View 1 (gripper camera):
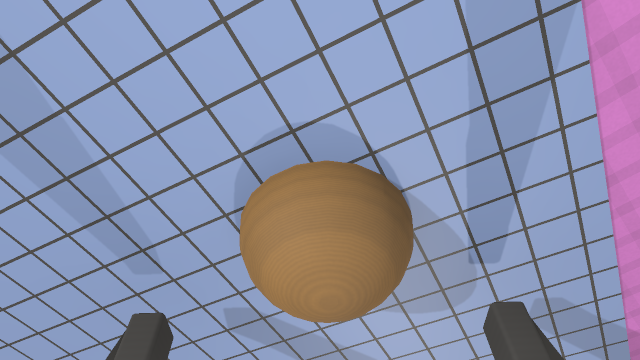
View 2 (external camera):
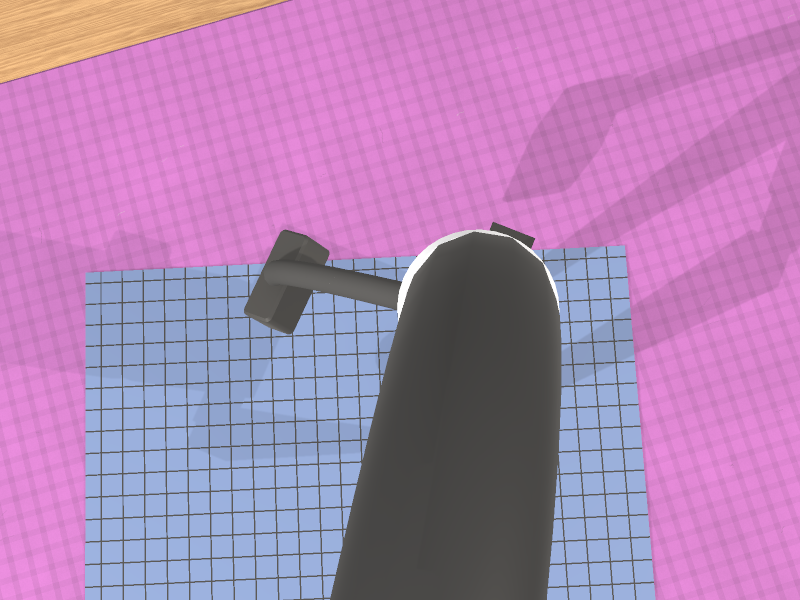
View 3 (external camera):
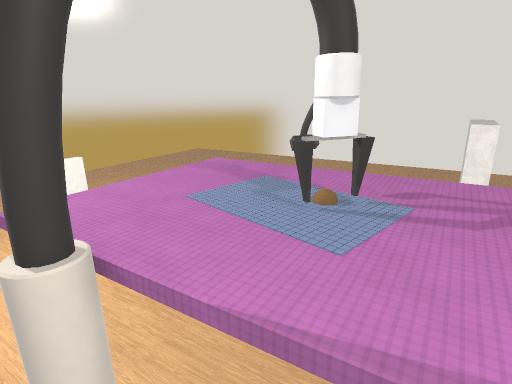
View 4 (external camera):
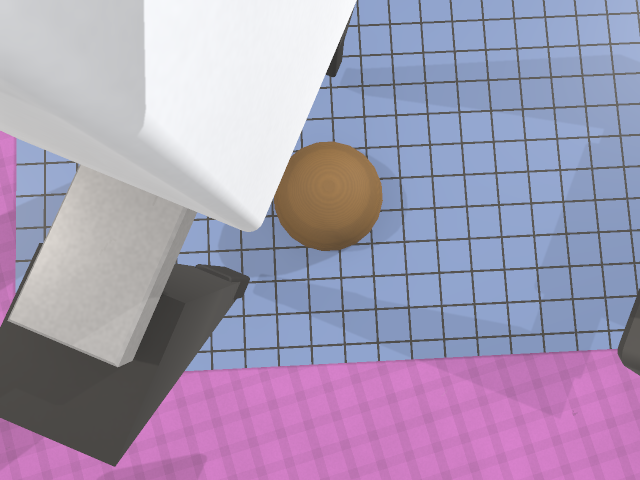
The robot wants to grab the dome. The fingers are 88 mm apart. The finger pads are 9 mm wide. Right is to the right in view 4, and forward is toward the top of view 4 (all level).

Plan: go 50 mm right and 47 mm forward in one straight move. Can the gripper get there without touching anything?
No
